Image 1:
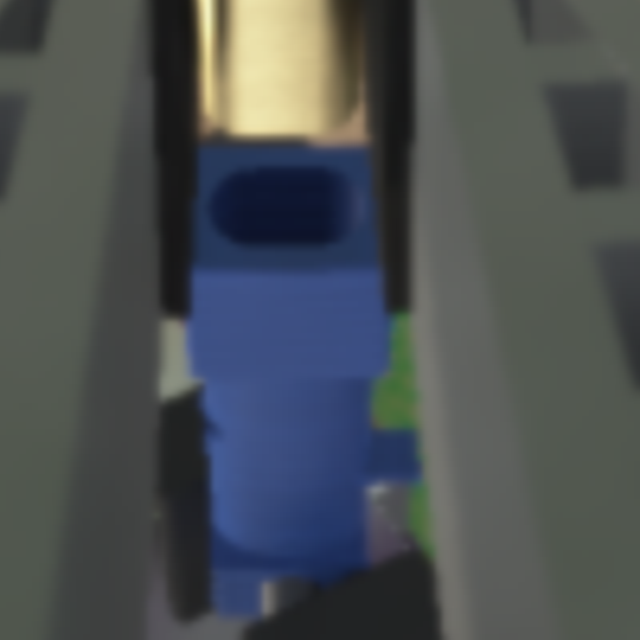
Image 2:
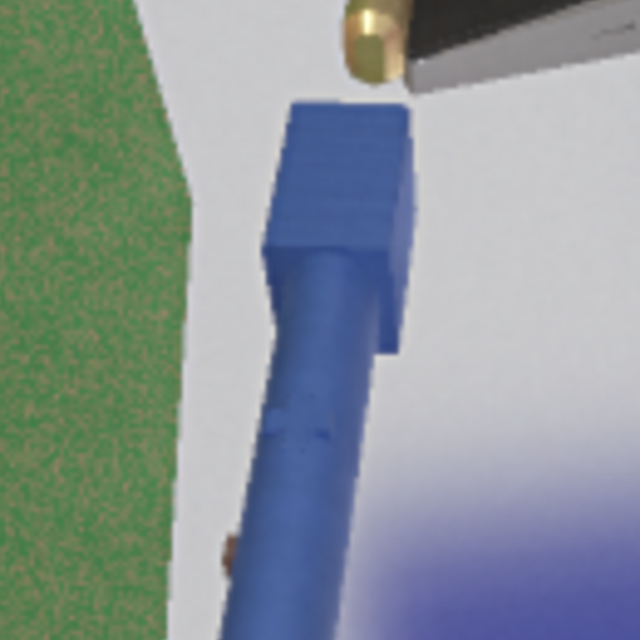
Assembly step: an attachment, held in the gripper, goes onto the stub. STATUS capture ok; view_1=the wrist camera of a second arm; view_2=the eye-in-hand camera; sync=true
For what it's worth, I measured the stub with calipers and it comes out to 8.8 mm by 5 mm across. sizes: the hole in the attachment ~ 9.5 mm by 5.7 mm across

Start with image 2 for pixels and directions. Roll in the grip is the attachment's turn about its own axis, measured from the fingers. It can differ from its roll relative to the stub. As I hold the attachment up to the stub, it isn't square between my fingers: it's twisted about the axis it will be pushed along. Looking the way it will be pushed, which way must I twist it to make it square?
Clockwise

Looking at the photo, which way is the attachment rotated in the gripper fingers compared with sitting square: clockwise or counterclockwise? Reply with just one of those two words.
counterclockwise
